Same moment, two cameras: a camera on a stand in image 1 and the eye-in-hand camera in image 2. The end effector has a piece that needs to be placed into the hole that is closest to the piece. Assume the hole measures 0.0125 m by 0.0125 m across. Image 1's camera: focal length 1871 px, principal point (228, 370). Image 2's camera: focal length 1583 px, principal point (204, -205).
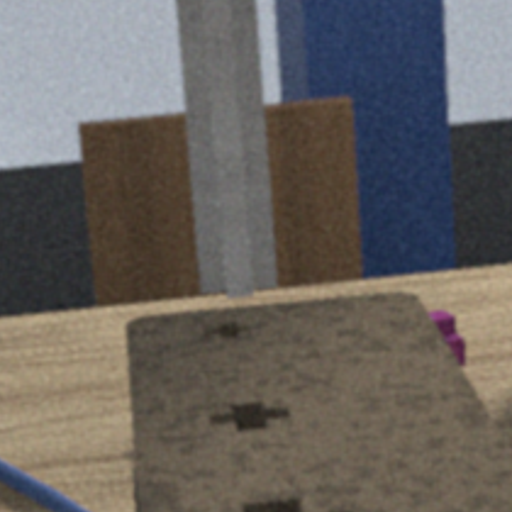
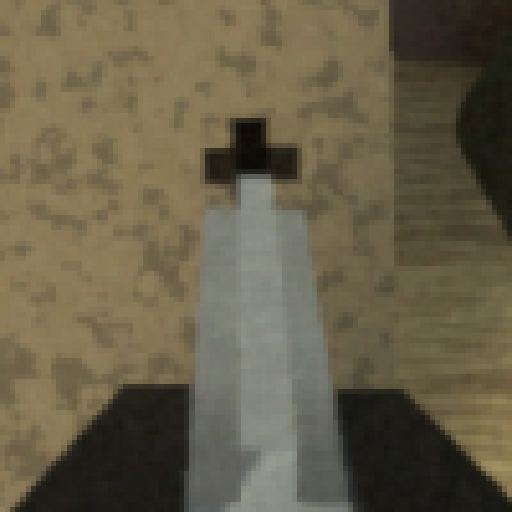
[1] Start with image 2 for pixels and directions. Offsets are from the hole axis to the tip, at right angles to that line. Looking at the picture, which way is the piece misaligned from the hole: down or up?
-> Down

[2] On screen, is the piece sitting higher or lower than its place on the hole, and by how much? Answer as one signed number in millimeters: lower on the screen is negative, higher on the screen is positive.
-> -2 mm
